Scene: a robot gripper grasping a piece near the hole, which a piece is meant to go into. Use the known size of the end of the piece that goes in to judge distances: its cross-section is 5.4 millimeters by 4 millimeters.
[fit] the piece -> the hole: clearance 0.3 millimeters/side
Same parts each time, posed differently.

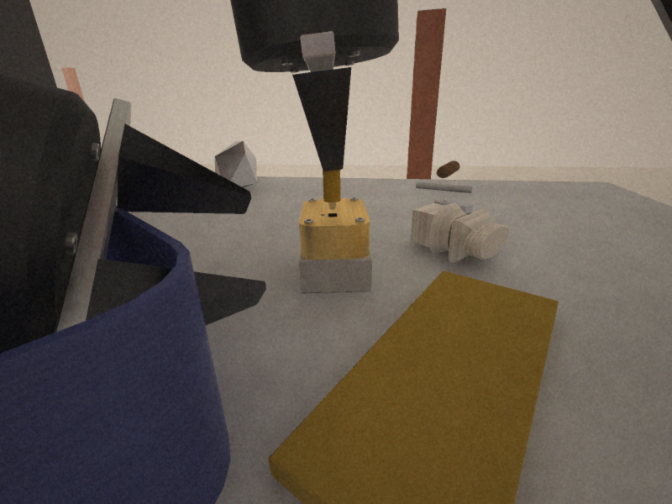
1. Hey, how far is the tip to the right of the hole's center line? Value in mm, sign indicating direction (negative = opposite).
0.0

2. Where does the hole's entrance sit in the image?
(332, 215)

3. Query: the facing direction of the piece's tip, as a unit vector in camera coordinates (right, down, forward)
[0.03, 0.92, 0.39]

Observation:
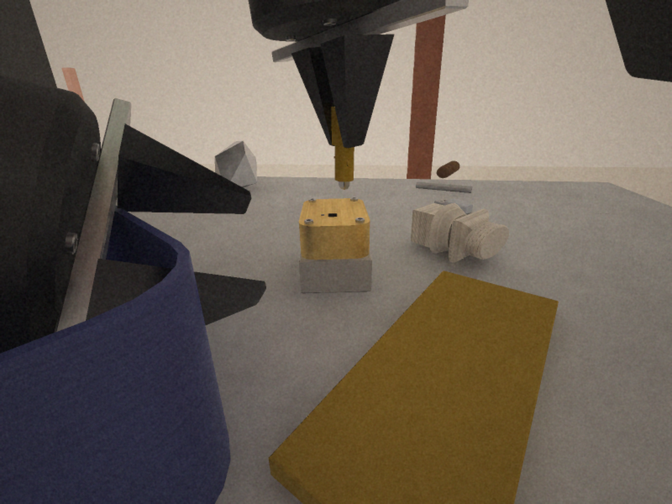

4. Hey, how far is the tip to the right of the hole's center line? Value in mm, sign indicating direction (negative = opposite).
6.5

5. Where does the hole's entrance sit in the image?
(332, 215)

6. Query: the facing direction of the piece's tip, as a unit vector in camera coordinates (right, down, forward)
[0.01, 0.91, 0.41]

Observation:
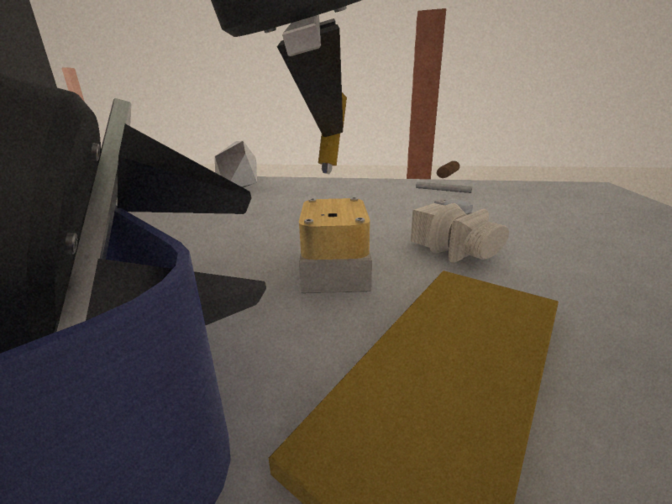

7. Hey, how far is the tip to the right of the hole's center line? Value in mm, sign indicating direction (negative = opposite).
-2.8

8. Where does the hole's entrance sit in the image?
(332, 215)

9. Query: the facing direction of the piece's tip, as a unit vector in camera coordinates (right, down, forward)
[-0.12, 0.99, 0.09]

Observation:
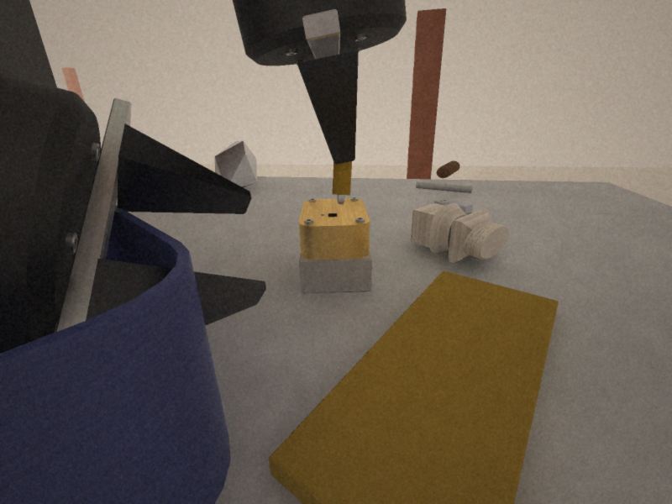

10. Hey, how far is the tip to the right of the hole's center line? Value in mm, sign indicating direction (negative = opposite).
4.5

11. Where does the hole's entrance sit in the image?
(332, 215)

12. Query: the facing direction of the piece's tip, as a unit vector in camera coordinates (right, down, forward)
[-0.05, 0.99, 0.15]

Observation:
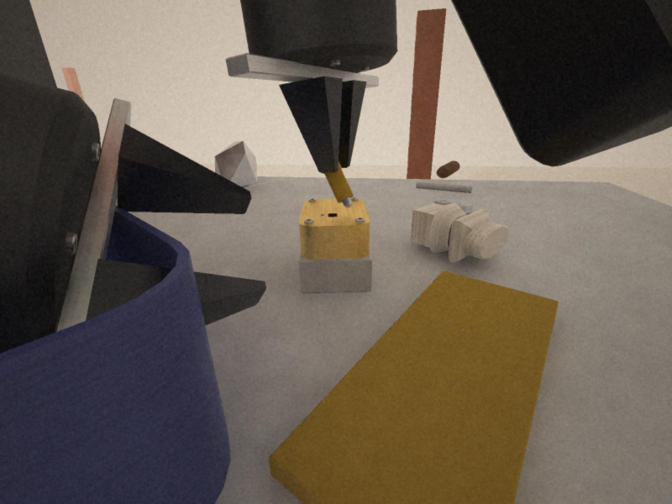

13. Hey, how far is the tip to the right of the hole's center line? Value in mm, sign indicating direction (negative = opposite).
9.4

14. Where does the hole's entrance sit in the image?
(332, 215)

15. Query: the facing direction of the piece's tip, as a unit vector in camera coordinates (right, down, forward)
[0.42, 0.91, -0.05]

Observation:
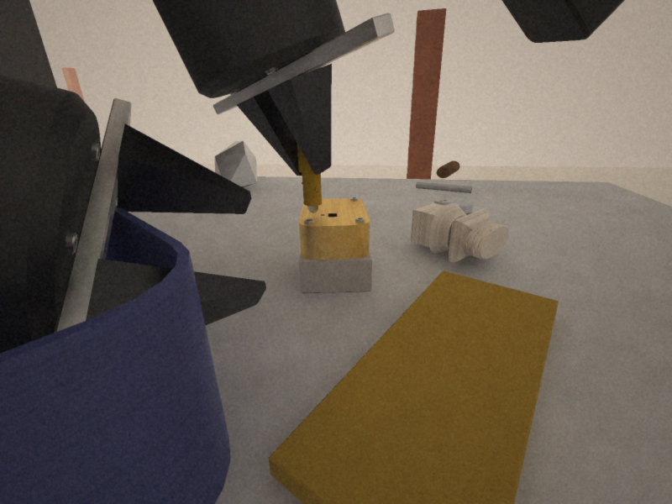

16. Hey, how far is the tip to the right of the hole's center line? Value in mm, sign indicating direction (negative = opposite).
-10.7

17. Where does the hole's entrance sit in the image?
(332, 215)

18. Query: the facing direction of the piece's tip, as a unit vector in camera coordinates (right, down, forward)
[0.03, 0.92, 0.38]

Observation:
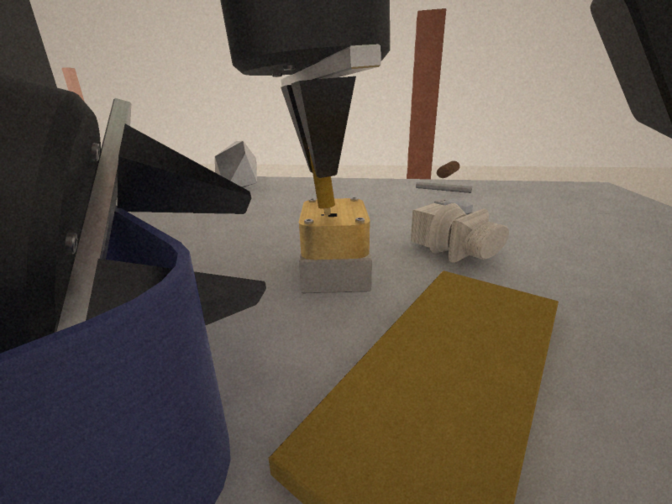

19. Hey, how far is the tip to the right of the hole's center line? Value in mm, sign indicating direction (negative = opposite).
-2.5

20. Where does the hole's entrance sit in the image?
(332, 215)

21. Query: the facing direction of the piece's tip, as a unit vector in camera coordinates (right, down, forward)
[0.15, 0.91, 0.38]

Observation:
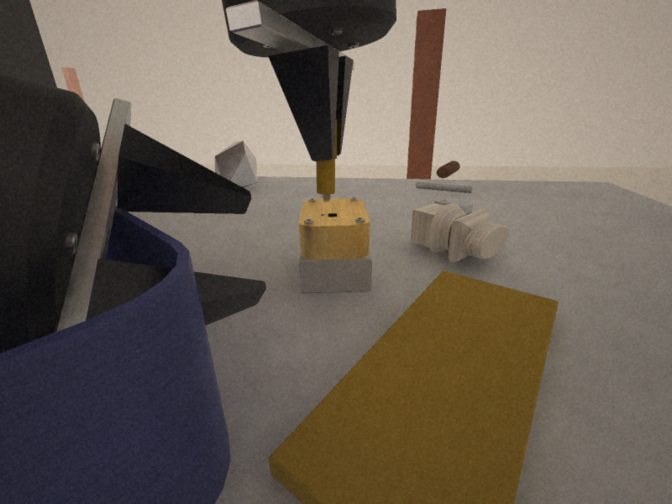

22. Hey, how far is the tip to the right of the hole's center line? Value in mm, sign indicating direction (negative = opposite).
-3.3

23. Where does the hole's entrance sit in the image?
(332, 215)

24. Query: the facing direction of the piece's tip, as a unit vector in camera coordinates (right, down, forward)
[0.00, 0.92, 0.39]
